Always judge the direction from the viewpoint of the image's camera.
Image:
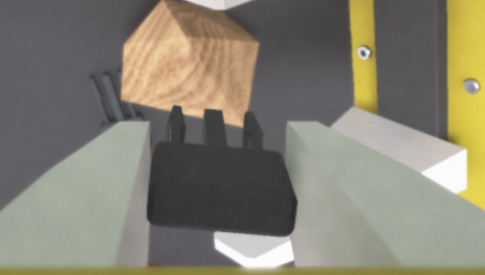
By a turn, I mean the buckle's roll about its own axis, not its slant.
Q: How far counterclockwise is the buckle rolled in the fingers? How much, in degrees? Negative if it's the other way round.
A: -5

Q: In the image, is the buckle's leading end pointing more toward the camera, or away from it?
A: away
